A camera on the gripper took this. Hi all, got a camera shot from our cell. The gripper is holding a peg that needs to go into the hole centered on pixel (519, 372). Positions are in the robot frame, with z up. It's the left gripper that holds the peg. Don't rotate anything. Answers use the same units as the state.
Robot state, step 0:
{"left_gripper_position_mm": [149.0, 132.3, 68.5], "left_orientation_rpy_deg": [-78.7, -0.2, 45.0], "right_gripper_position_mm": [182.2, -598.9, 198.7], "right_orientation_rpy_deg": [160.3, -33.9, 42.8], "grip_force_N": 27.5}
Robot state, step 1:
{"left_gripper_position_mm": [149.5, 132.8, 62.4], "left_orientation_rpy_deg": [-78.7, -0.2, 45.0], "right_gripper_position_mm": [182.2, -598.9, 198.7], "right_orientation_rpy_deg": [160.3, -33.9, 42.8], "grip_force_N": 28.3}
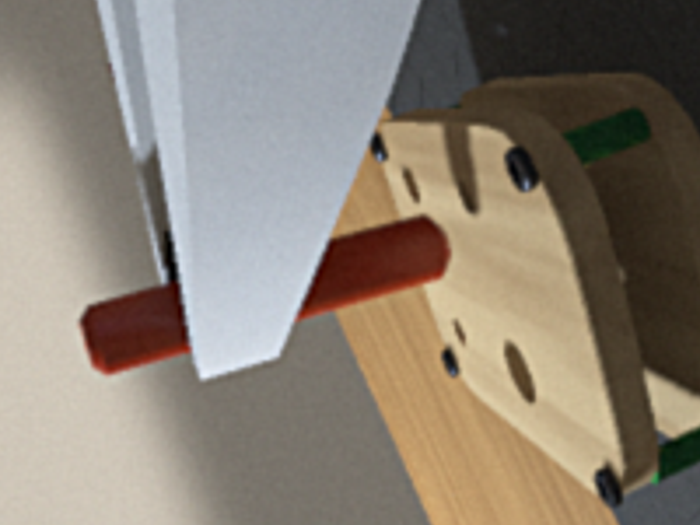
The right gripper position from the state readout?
[182.2, -598.9, 198.7]

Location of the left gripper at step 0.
[149.0, 132.3, 68.5]

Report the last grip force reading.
28.3 N
